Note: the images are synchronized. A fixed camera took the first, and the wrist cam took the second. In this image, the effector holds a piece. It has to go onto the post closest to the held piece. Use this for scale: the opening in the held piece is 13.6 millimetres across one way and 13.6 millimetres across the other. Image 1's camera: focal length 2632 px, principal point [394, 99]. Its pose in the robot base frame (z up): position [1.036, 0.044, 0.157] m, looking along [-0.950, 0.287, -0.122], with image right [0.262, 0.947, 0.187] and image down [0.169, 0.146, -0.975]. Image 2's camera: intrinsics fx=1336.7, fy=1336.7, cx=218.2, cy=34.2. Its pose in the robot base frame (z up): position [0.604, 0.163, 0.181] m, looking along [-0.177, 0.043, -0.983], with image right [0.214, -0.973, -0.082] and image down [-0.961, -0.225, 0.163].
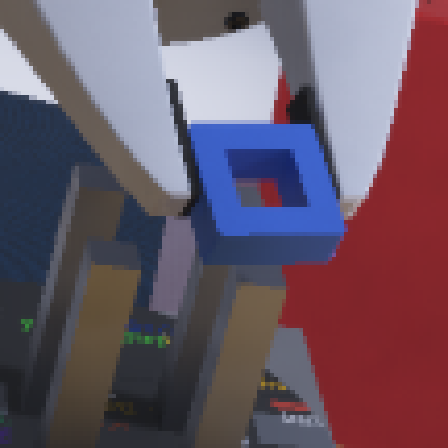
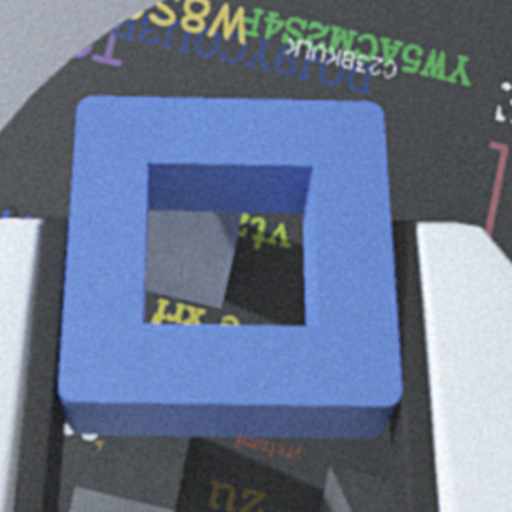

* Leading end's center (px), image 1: [250, 209]
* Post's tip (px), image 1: [260, 273]
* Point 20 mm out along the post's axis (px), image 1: [286, 182]
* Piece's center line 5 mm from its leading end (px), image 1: [258, 193]
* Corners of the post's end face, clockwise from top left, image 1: [232, 256], [280, 263], [287, 289], [239, 283]
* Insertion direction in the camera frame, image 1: [-0.26, 0.87, 0.42]
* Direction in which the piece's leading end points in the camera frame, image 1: [-0.35, 0.62, 0.70]
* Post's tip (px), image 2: [184, 247]
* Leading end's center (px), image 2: [226, 285]
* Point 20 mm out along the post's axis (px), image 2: [175, 247]
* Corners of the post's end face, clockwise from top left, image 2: [147, 187], [243, 210], [221, 308], [124, 285]
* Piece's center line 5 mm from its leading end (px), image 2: [228, 264]
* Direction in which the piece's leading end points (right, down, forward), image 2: [-0.03, 0.51, 0.86]
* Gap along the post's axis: 12 mm
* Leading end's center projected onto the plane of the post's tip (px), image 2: [226, 282]
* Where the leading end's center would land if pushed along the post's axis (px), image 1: [235, 263]
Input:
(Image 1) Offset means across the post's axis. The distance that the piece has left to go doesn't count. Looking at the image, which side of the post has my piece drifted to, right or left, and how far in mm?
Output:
Left, 5 mm
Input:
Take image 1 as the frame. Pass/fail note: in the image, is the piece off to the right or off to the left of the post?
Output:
Off to the left
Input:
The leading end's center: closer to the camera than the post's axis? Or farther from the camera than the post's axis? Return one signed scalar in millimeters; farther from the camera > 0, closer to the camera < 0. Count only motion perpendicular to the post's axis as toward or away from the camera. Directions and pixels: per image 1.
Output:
1
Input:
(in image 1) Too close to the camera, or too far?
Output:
Too far.
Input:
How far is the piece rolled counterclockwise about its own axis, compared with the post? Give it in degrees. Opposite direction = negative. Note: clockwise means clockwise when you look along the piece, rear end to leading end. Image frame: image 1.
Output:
13
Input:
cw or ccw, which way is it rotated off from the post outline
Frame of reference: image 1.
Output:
ccw
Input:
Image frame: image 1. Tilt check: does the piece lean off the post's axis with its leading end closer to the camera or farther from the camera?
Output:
Farther
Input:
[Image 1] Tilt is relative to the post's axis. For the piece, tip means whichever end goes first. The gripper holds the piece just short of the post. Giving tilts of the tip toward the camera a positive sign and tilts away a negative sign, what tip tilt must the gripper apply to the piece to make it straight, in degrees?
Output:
+20°
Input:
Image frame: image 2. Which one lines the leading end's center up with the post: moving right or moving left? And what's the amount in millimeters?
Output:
Left, 4 mm
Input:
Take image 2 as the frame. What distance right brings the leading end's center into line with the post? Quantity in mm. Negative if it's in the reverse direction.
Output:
-4
